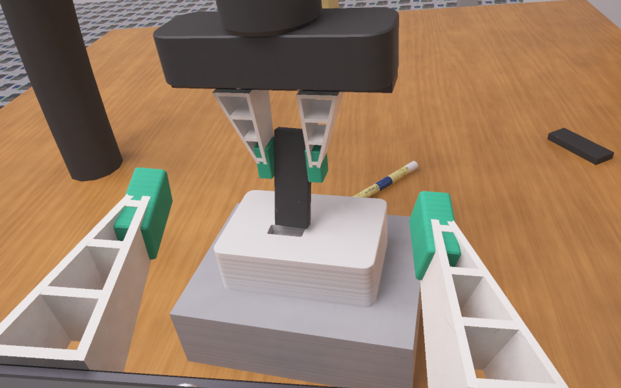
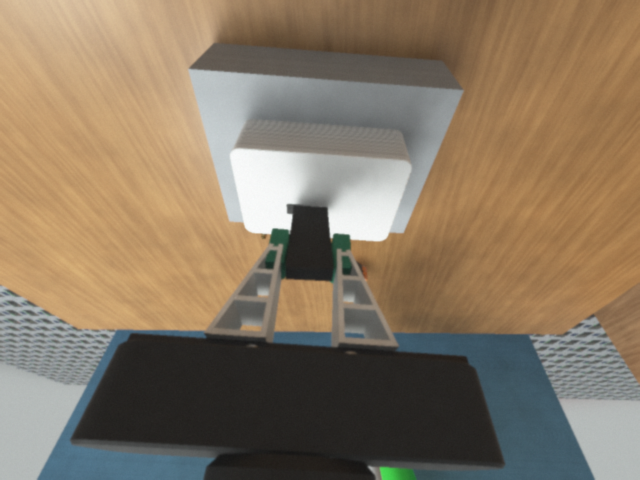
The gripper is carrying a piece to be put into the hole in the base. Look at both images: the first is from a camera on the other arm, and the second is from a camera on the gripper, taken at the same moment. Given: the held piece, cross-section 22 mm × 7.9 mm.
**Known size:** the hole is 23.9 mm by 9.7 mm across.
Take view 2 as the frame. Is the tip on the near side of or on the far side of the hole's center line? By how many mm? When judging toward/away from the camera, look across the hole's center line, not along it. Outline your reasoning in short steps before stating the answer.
View 2: tip at (310, 211), hole at (304, 210)
View 1: tip at (292, 225), hole at (286, 230)
Let g be the gap along the axis, d the offset away from view 2's camera, and s the offset to the right in view 2
s ≈ 4.0 mm
In view 2 it looks 0.3 mm out along the axis: 0.69 g + 0.73 d - 0.01 s = 0.3
In view 1 it looks 2.9 mm out along the axis: 0.78 g - 0.57 d - 0.27 s = 2.9
Solving: g = 3.2 mm, d = -2.6 mm
Final answer: 2.6 mm to the near side

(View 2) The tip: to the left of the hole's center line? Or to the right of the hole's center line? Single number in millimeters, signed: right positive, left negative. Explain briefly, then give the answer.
Tip at (310, 211), hole at (304, 210)
Gap along the axis ≈ 3.2 mm
Pushed straight in, it lands at (310, 207)
Its miss has a component of 6.1 px right
Scale that way ≈ 1.52 px/mm
Offset = 6.1 / 1.52 = 4.0 mm
Final answer: 4.0

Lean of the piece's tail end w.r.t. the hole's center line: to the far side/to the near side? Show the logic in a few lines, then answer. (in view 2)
If it were straight, the piece would be seen about 44° from end-on
It's seen about 27° from end-on
Its tail end leans 44 - 27 = 17° to the near side, so its tip points to the far side
Final answer: near side
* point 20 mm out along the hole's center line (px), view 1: (282, 206)
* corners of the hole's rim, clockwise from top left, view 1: (271, 224), (305, 227), (301, 237), (266, 233)
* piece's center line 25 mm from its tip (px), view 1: (292, 188)
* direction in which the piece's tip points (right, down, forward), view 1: [-0.02, 0.93, 0.36]
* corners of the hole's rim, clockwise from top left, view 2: (286, 203), (322, 205), (321, 216), (286, 214)
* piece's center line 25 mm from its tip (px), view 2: (310, 231)
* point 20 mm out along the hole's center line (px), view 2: (301, 232)
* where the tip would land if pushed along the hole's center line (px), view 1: (293, 228)
